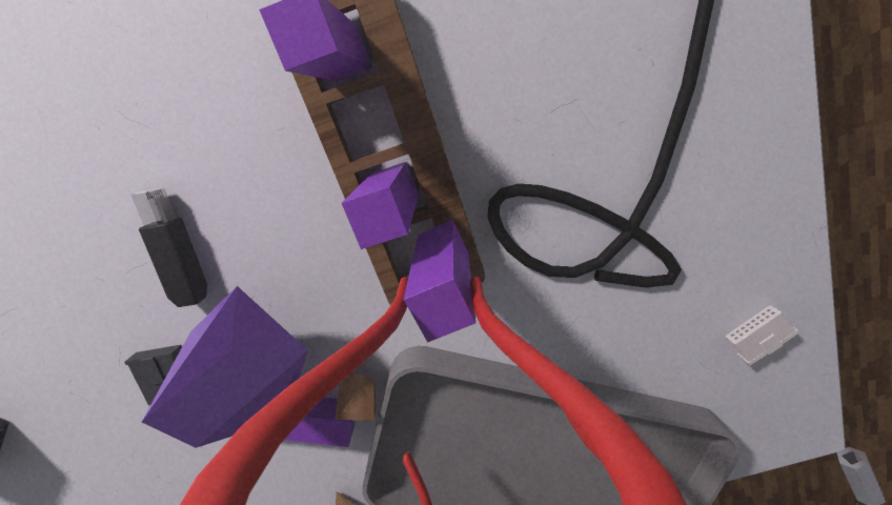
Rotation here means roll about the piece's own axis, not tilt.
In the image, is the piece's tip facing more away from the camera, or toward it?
away

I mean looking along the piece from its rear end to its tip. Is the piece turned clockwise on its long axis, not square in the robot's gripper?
no

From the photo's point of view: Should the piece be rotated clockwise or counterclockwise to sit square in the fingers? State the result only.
clockwise

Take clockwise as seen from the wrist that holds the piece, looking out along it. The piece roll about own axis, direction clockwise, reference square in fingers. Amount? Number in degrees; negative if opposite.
-25
